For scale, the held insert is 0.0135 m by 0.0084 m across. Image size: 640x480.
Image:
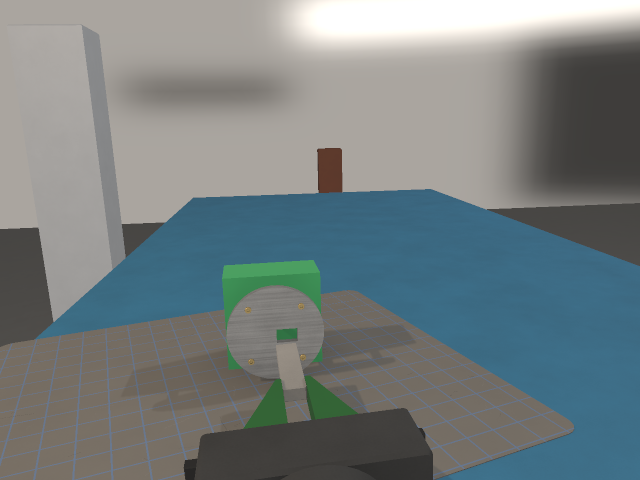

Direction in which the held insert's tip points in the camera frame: [-0.15, -0.23, 0.96]
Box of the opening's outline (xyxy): [276, 328, 297, 342]
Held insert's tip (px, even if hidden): (286, 349)
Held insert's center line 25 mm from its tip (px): (289, 365)
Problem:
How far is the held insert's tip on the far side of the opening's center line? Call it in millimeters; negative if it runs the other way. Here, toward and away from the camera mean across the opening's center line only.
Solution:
-0.8
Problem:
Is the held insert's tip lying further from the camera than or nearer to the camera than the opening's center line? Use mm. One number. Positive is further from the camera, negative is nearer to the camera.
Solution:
-0.8
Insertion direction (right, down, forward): [-0.15, -0.23, 0.96]
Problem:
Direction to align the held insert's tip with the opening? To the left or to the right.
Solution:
Right
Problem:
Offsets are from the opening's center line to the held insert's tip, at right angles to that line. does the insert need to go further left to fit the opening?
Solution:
no
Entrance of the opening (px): (287, 335)
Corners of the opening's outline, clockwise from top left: (276, 329), (297, 328), (297, 341), (276, 342)
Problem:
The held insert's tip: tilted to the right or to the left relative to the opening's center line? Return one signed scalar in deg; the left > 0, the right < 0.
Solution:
0
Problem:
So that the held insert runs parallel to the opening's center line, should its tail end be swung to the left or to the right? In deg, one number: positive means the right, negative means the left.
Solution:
0
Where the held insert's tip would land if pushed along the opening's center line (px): (283, 335)
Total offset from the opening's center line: 2.7 mm
